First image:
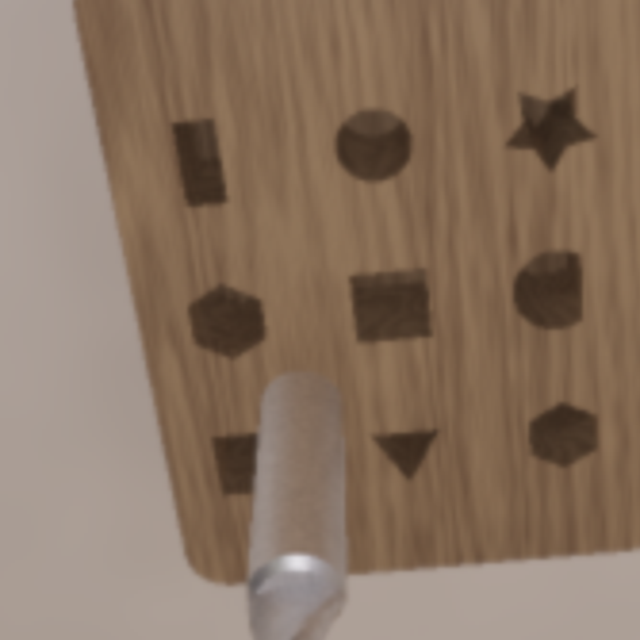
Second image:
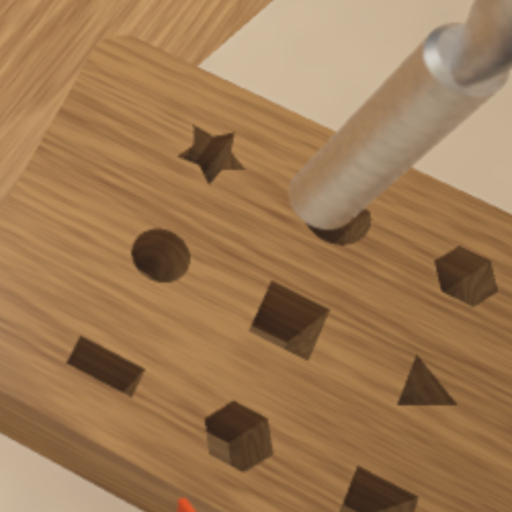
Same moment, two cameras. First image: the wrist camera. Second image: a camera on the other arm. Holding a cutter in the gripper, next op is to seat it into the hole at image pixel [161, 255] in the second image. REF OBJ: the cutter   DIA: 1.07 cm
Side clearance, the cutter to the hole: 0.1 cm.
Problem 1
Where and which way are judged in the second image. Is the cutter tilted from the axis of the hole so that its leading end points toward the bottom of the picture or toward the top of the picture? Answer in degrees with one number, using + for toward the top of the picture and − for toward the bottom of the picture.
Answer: 0
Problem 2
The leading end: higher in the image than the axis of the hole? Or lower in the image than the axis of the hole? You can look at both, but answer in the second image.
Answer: lower
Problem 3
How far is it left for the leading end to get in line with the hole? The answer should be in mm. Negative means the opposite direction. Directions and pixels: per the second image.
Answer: 5.2
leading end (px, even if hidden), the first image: (302, 402)
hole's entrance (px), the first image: (373, 145)
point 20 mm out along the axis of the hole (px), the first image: (375, 192)
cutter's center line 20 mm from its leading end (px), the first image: (299, 490)
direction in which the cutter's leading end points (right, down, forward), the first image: [-0.01, -0.49, 0.87]
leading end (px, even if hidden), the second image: (318, 201)
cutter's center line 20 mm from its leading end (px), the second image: (384, 137)
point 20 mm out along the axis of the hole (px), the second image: (191, 215)
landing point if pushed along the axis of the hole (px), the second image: (194, 325)
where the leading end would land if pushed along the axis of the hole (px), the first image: (314, 222)
